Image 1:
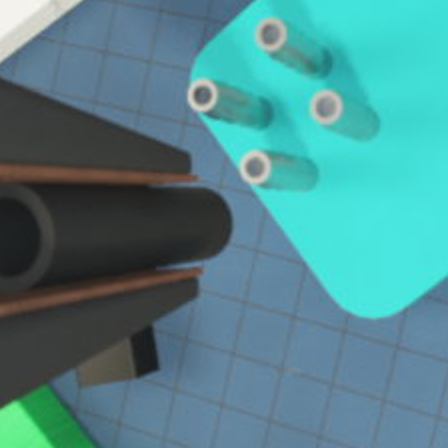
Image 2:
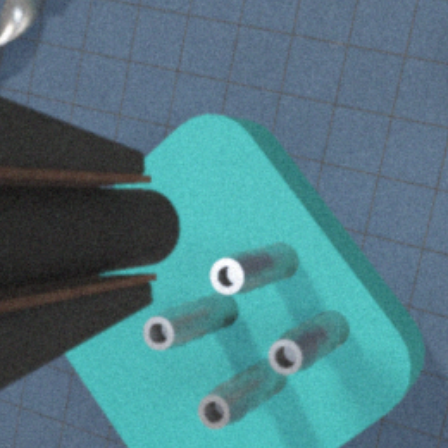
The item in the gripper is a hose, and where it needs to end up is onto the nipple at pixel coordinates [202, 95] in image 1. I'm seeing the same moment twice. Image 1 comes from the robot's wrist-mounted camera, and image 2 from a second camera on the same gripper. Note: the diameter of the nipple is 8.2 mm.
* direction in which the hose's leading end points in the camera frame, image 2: [0.27, -0.03, 0.96]
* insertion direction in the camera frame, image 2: [0.30, -0.06, 0.95]
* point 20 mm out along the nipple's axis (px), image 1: [150, 77]
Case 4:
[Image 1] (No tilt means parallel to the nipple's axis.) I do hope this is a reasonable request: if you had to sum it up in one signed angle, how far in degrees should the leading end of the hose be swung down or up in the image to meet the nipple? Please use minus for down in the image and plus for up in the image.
-2°
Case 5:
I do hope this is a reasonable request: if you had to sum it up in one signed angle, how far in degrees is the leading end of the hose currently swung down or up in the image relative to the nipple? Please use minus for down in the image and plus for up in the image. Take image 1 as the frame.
+2°
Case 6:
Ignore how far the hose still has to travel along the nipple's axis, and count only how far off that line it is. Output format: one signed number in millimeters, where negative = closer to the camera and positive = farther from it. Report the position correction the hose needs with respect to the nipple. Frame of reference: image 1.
17
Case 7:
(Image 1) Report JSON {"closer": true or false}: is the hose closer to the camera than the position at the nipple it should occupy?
{"closer": true}
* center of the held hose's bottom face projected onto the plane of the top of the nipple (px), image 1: [261, 222]
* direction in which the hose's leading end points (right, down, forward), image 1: [0.27, -0.03, 0.96]
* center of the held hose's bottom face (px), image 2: [145, 227]
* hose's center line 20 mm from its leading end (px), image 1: [129, 228]
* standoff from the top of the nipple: 26 mm
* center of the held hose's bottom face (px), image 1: [200, 223]
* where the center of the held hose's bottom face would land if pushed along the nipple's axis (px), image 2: [218, 218]
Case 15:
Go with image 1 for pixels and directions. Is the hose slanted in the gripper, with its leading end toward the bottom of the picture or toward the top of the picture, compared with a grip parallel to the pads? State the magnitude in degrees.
0 degrees
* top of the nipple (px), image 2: [285, 357]
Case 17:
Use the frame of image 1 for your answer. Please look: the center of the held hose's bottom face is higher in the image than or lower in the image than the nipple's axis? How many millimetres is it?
22 mm lower
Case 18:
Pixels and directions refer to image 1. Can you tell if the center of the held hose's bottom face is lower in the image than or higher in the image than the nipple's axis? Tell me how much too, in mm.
22 mm lower
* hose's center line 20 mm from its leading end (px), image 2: [70, 232]
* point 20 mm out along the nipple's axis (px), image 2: [241, 384]
